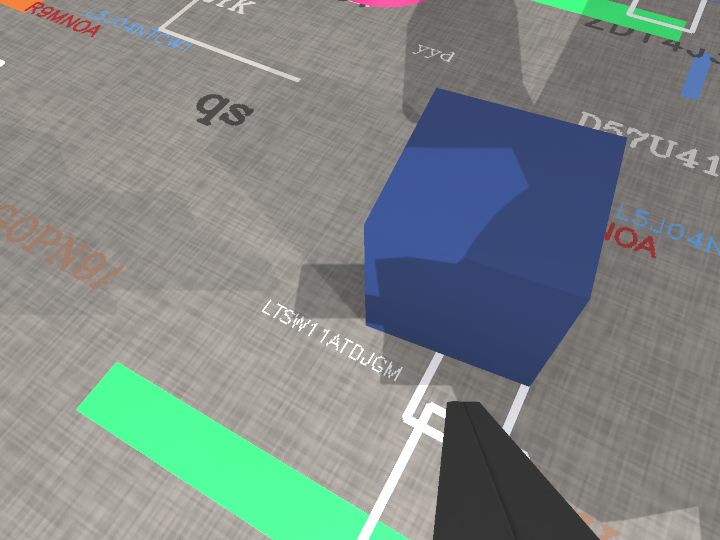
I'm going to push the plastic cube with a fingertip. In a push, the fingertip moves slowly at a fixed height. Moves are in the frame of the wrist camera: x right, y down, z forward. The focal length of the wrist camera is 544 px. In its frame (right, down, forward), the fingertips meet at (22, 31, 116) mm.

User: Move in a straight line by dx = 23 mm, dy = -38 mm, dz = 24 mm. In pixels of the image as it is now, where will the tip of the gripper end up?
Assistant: (532, 243)

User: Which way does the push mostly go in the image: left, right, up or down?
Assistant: up

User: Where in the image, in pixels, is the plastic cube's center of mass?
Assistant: (483, 240)

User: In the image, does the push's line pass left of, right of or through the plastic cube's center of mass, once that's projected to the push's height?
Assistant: Right of it

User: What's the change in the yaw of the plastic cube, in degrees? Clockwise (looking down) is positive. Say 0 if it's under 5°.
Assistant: -15
